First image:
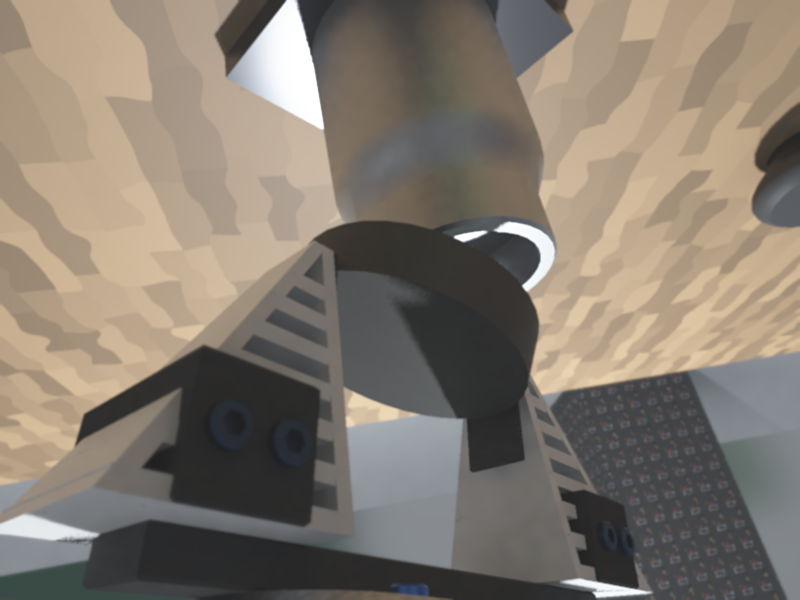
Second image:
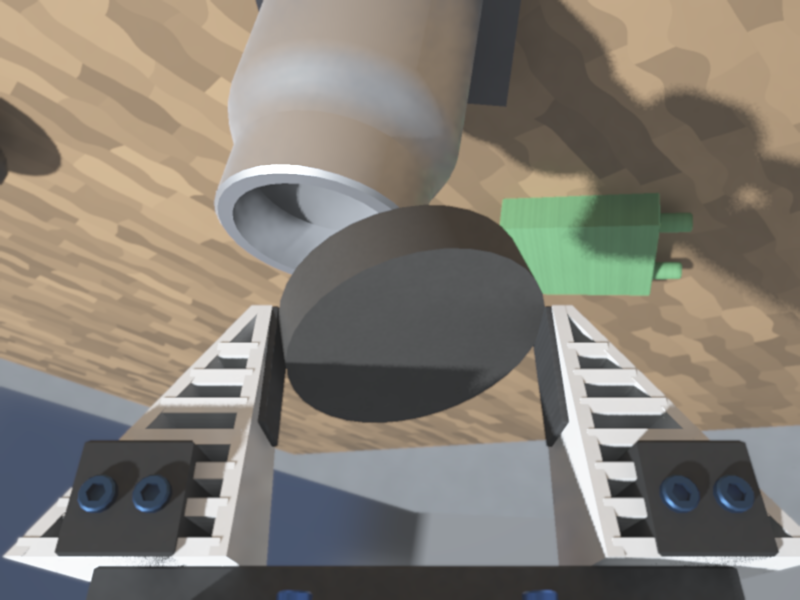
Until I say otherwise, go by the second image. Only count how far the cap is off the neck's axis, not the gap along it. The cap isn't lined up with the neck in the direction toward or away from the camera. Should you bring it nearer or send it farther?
Farther
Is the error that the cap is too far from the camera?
No
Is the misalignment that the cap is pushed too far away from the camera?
No
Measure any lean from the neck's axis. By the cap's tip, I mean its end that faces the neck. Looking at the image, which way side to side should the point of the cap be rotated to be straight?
Right
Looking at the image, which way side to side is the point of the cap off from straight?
Left
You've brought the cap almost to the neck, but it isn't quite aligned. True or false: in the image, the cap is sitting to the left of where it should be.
False
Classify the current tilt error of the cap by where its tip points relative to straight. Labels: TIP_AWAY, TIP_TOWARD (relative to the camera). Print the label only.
TIP_AWAY
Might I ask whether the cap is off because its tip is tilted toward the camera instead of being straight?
No
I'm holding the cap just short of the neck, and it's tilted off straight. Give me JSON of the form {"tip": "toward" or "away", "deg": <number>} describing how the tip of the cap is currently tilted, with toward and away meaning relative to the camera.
{"tip": "away", "deg": 21}
